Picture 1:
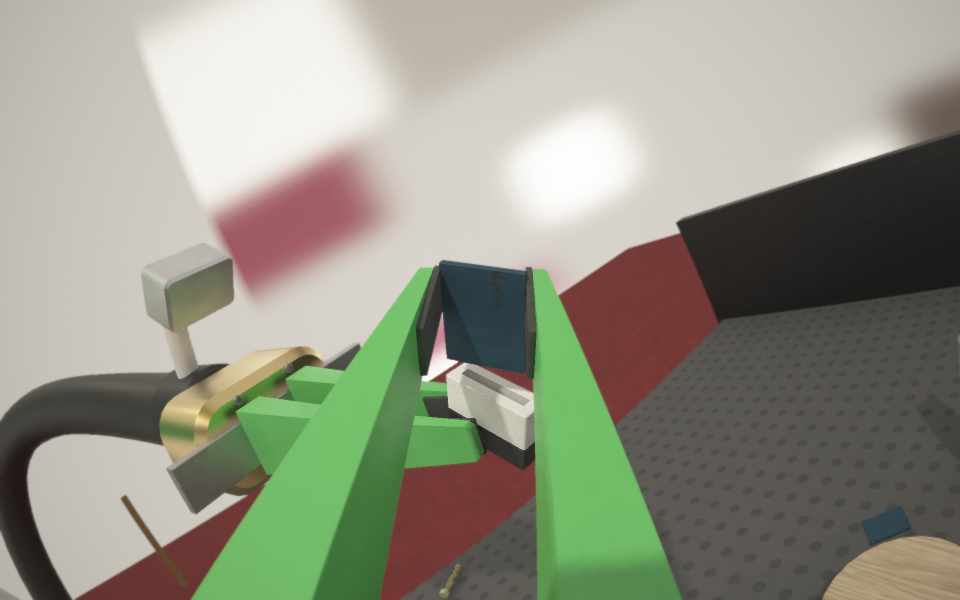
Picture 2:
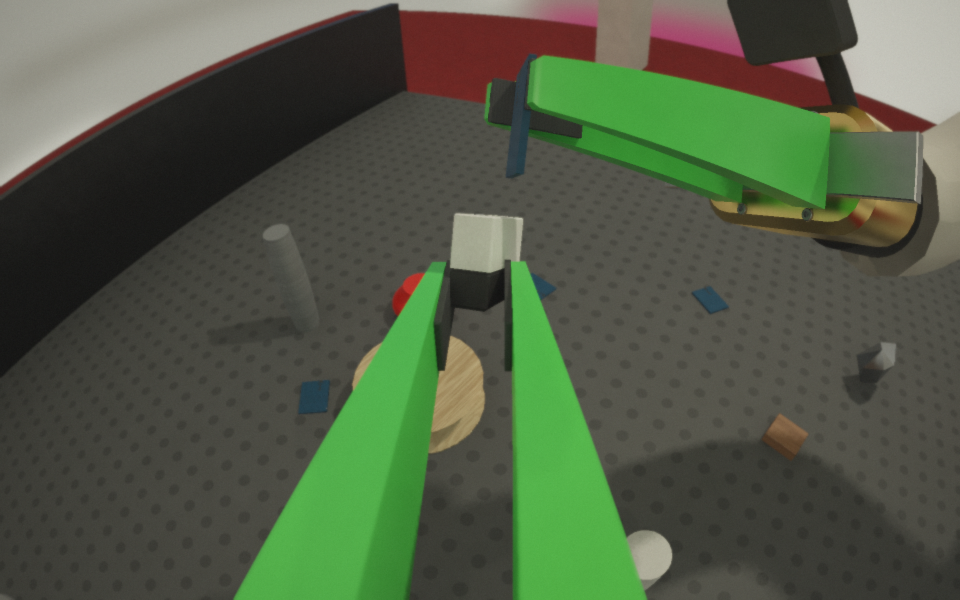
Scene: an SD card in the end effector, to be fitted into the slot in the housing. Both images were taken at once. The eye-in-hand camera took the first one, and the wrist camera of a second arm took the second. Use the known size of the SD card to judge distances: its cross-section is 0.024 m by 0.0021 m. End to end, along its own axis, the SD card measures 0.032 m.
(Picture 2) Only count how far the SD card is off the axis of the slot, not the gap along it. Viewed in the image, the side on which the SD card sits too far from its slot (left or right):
Right

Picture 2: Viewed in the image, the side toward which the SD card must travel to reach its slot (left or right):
Left

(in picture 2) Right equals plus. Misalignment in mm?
5.0 mm
